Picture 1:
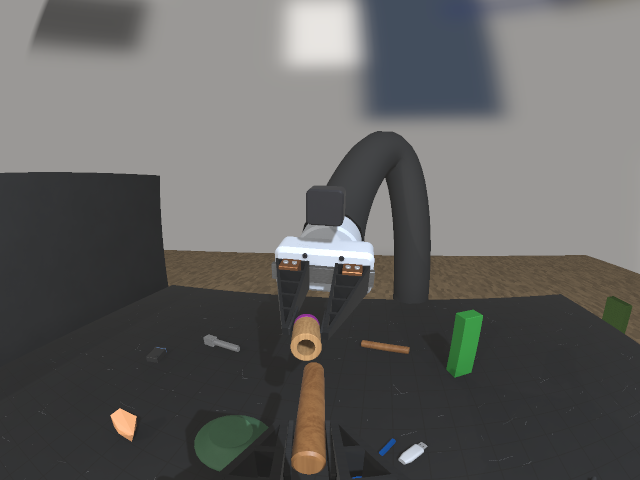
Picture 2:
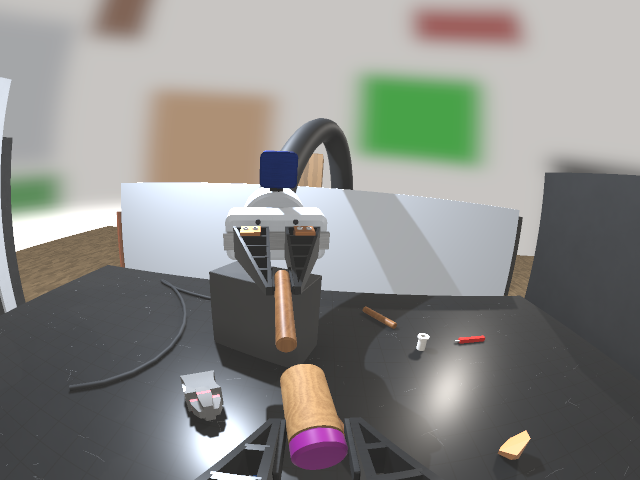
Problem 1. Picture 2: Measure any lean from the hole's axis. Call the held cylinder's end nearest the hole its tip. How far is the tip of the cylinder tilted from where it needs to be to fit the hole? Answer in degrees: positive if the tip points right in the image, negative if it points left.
-3°

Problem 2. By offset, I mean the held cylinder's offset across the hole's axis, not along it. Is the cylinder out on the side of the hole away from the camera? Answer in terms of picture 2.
Yes

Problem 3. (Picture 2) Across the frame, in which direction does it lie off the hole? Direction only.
left

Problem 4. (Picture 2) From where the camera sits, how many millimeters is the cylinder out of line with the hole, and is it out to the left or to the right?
4 mm, to the left

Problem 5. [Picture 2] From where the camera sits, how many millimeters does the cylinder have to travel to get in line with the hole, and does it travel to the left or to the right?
4 mm, to the right

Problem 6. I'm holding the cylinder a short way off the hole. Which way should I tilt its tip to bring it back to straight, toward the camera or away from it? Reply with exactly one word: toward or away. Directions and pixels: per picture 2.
toward
